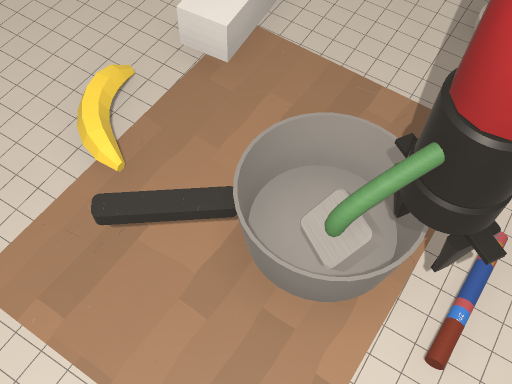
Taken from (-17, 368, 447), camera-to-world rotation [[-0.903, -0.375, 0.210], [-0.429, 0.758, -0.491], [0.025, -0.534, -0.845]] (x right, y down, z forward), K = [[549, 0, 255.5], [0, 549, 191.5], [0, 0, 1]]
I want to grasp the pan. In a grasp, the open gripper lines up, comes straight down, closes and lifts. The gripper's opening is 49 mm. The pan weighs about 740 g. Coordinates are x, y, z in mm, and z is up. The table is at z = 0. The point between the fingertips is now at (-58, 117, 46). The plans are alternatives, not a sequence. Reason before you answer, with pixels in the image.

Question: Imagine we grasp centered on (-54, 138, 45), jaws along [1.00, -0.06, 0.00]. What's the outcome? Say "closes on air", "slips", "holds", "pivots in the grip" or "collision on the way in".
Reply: Open fingertips: (379, 245) and (436, 272)
Their height above the table: 45 mm
Way in: clear.
The fingers overlap it by 23 mm from their tips.
Width at the pads: 10 mm
Once gripped, the pads press on it about 20° from head-on.
Weight: about 740 g
Center of mass: (318, 215), 82 mm horizontally from the middle of where it's gripped
That's more twist than the pads can resist.
Answer: pivots in the grip

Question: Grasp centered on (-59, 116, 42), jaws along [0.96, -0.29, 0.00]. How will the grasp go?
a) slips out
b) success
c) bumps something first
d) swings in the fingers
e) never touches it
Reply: Open fingertips: (395, 222) and (444, 258)
Their height above the table: 42 mm
Way in: clear.
The fingers overlap it by 26 mm from their tips.
Width at the pads: 10 mm
Once gripped, the pads press on it about 20° from head-on.
Weight: about 740 g
Center of mass: (318, 215), 84 mm horizontally from the middle of where it's gripped
That's more twist than the pads can resist.
Answer: d
